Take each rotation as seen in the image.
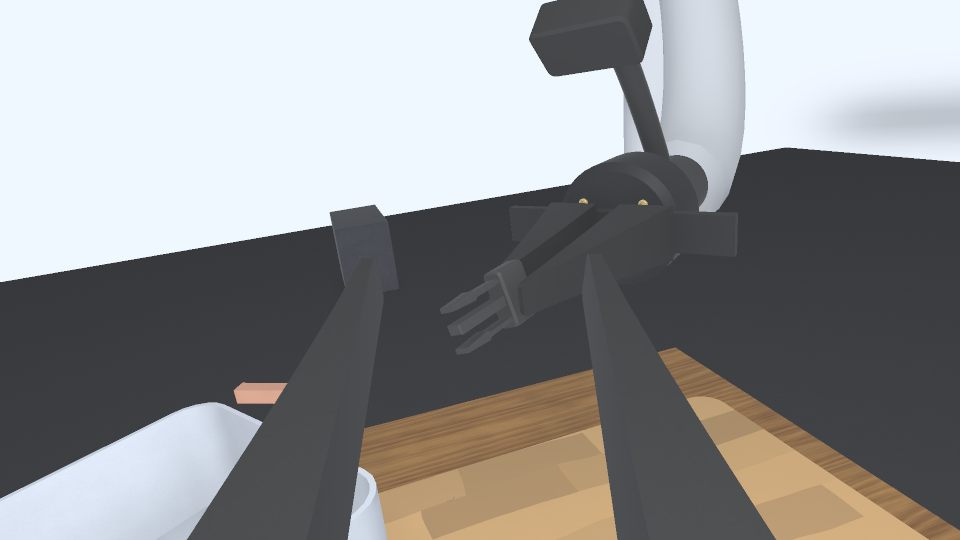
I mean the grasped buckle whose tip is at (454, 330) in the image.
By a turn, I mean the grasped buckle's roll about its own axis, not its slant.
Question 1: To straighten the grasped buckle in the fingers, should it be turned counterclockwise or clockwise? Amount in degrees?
16.7° clockwise
